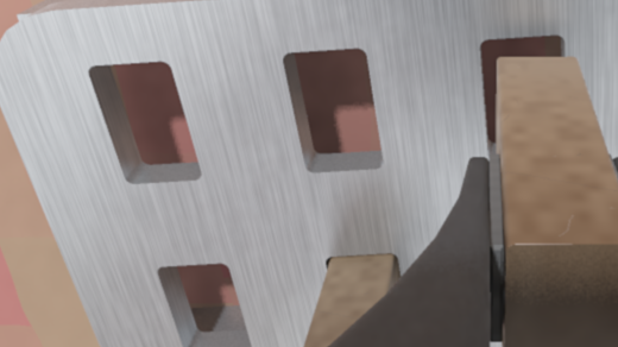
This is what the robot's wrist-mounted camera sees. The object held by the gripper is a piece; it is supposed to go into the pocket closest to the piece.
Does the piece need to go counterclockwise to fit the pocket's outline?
Yes
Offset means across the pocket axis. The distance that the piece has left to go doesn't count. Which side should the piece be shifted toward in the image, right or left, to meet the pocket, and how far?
Left, 1.2 mm
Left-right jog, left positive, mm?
1.2 mm
